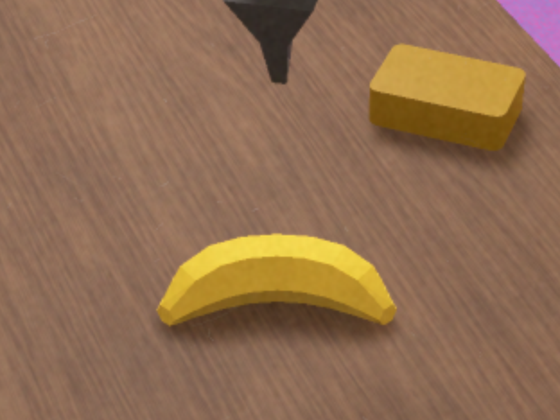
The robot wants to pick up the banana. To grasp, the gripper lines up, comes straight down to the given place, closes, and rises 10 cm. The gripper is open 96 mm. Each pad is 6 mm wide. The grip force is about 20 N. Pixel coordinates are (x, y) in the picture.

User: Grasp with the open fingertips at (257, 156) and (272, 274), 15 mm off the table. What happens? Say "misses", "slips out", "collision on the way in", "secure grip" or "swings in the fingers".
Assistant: collision on the way in
